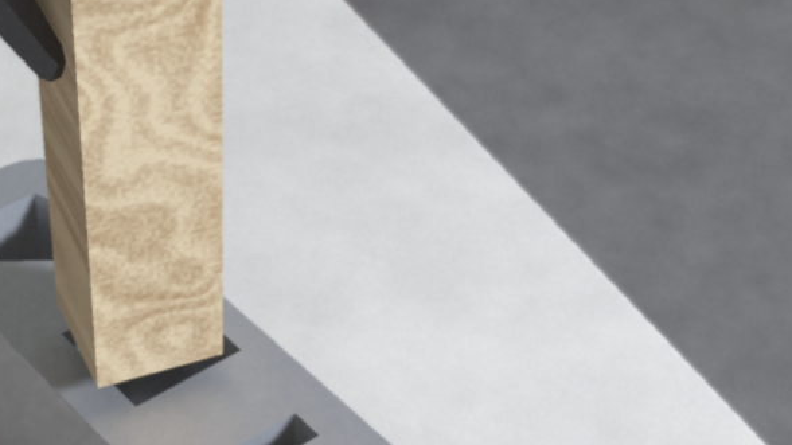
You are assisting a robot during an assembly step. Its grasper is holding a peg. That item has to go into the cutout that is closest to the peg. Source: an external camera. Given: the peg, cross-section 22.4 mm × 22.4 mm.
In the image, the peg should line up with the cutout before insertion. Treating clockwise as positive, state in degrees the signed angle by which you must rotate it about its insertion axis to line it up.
-16.1°
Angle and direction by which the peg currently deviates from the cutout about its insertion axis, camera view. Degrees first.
16.1° clockwise
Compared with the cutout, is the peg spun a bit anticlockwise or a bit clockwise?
clockwise
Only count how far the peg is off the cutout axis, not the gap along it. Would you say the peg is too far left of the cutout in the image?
Yes
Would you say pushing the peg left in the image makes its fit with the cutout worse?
Yes
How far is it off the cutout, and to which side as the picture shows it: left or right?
2.0 mm to the left
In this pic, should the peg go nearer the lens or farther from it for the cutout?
Farther
